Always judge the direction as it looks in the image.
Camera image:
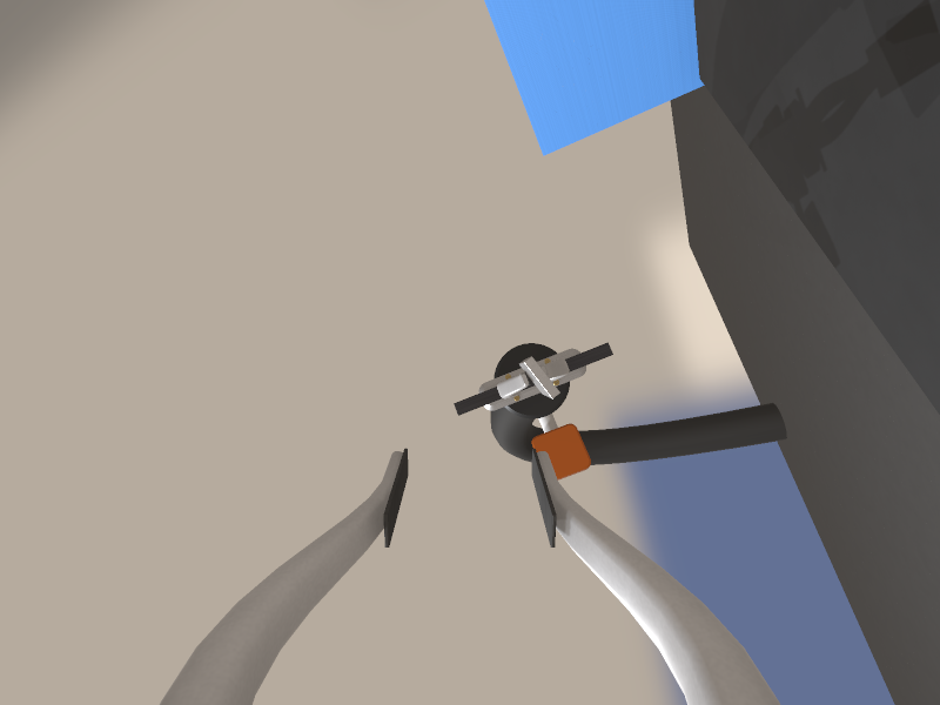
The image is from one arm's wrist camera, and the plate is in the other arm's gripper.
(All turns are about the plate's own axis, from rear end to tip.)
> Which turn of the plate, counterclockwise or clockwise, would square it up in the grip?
clockwise
